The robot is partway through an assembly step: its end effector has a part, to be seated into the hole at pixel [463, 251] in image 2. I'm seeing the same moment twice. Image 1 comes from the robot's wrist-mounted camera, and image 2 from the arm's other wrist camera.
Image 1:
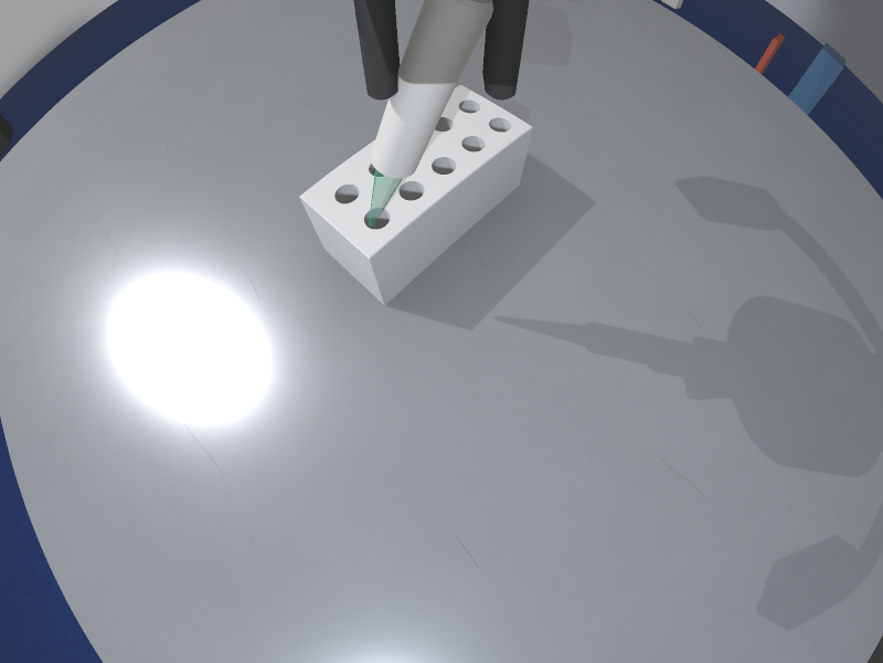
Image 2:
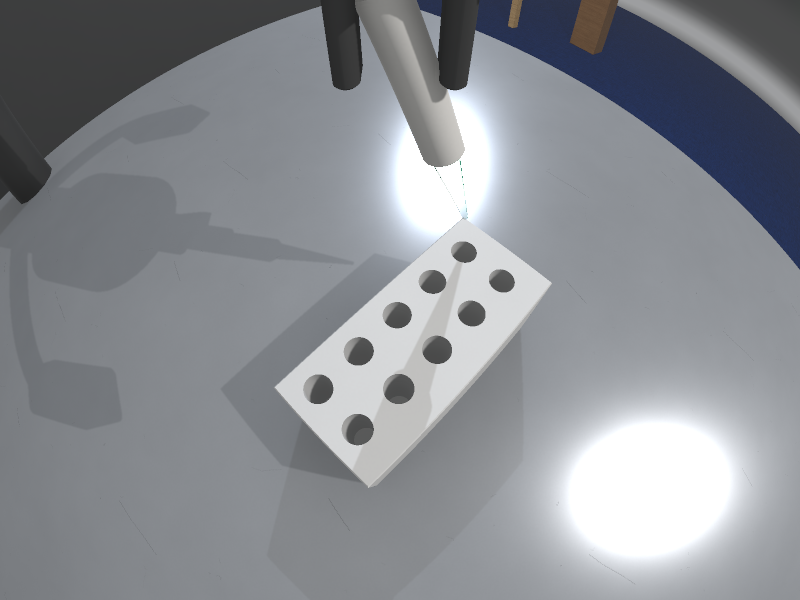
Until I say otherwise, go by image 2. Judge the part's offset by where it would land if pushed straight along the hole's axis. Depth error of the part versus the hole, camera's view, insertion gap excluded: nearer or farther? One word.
farther
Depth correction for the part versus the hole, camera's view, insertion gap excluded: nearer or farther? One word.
nearer
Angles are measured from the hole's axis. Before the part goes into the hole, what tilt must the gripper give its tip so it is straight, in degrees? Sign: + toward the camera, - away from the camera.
+6°
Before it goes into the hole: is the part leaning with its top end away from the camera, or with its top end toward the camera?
toward
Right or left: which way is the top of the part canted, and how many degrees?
Left, 18 degrees
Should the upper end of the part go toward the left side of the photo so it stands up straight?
No
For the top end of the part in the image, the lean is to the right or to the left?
left
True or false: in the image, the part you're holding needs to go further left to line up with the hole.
False
